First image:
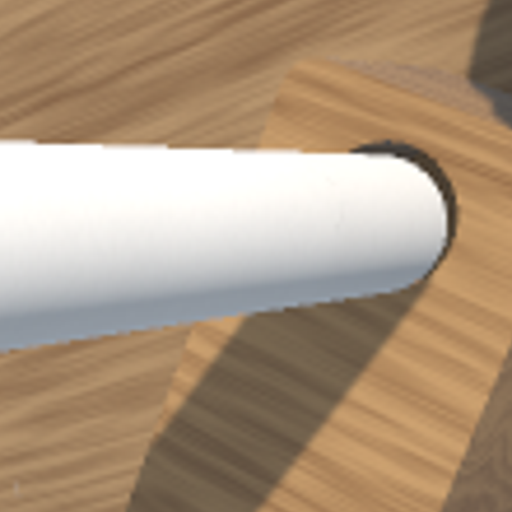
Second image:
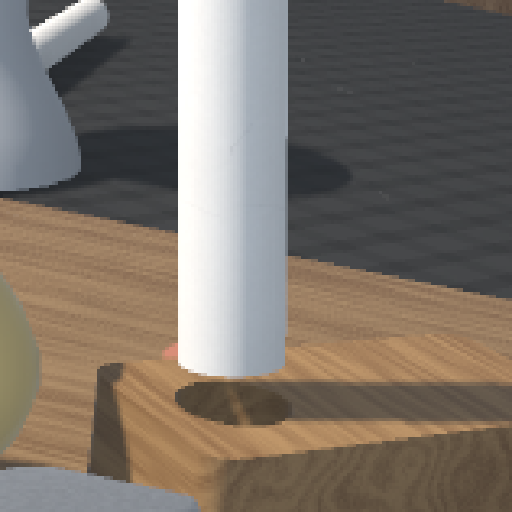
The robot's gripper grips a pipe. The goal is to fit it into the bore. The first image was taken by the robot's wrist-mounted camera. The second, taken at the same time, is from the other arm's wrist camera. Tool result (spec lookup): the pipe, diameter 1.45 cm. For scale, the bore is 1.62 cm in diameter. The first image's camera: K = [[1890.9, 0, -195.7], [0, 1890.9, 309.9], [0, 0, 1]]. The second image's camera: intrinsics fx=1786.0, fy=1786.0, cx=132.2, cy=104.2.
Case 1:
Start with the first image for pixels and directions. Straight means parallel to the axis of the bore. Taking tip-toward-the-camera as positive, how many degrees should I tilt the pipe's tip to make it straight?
7 degrees

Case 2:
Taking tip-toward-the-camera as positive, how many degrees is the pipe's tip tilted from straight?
-7 degrees
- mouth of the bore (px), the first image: (384, 216)
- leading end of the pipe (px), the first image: (376, 224)
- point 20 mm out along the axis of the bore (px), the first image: (296, 220)
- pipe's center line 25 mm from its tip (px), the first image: (291, 229)
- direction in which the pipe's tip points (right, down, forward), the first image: [0.57, -0.06, 0.82]
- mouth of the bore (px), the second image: (233, 403)
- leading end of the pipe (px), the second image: (232, 362)
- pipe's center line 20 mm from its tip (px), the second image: (232, 216)
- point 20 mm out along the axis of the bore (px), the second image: (250, 261)
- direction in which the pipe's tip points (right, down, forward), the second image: [0.00, 0.99, 0.13]
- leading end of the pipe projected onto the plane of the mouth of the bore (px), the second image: (227, 398)
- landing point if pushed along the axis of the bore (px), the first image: (398, 223)

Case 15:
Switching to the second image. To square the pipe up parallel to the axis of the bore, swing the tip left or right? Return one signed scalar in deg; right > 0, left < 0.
-6
